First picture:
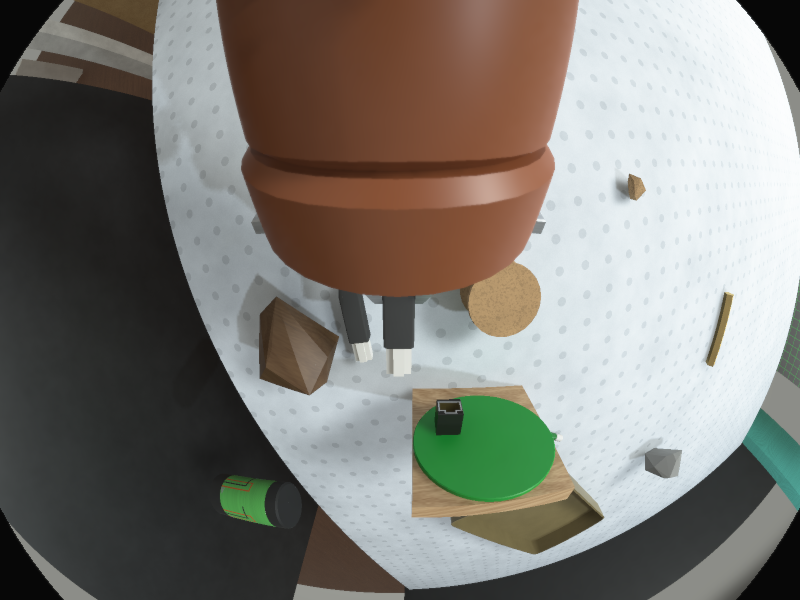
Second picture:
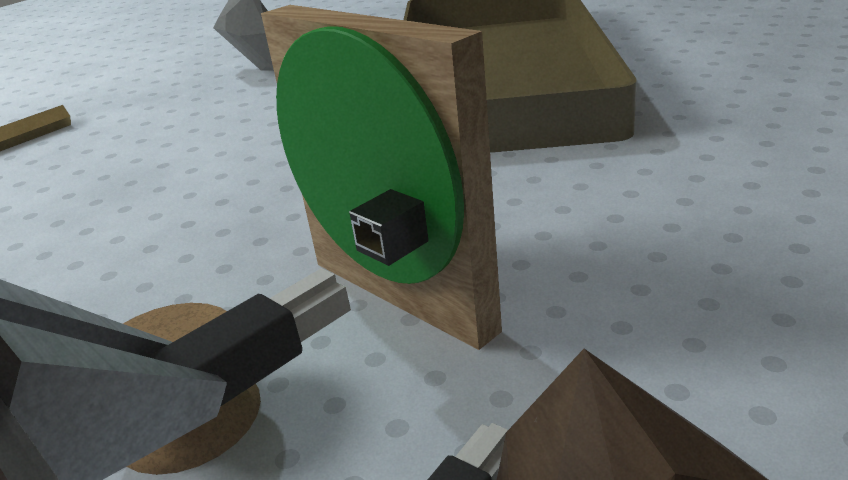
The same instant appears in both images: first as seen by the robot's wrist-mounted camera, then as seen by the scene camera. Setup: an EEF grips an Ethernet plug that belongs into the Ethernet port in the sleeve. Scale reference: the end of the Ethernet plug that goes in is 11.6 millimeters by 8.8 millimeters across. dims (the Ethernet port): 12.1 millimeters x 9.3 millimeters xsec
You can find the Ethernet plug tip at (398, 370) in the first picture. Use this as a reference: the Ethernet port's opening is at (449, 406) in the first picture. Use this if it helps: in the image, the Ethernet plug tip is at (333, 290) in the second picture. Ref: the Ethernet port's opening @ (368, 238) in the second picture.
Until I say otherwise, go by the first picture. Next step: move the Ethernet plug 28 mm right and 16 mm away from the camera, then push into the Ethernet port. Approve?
No. Twist the Ethernet plug 2° clockwise, as seen from its rear end. Then make that move, and push it straight in.
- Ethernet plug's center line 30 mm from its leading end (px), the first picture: (398, 312)
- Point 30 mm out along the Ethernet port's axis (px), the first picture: (454, 363)
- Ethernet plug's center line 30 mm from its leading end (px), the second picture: (223, 357)
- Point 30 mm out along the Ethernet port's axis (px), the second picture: (287, 285)
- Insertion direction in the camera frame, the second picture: [0.70, -0.43, 0.57]
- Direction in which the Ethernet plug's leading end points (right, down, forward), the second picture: [0.70, -0.43, 0.57]
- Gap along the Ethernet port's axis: 34 mm
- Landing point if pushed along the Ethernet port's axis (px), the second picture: (433, 229)
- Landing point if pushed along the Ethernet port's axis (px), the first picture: (399, 421)
